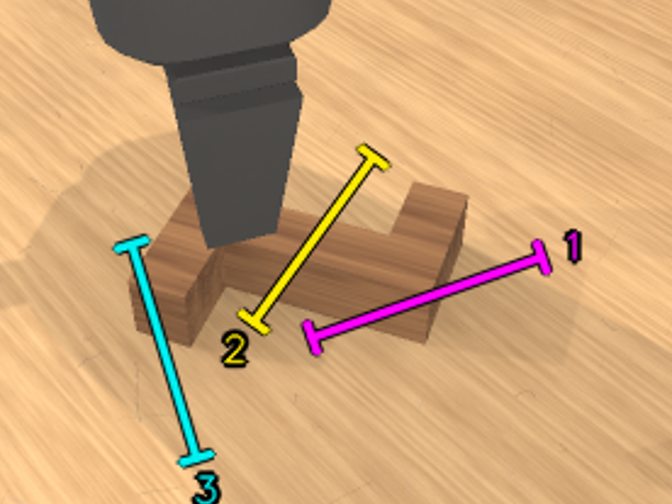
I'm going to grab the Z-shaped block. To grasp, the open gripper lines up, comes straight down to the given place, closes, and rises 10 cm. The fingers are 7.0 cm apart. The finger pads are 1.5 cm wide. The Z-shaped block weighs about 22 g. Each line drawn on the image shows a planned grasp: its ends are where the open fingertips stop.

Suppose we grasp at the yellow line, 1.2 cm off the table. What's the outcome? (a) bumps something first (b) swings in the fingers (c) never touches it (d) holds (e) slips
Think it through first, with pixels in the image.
Open fingertips: (253, 322) and (373, 157)
Way in: clear.
The fingers overlap it by 0.8 cm from their tips.
Width at the pads: 1.6 cm
Once gripped, the pads press on it head-on.
Weight: about 22 g
Center of mass: (305, 261), 0.1 cm horizontally from the middle of where it's gripped
The pads can hold that.
Answer: d
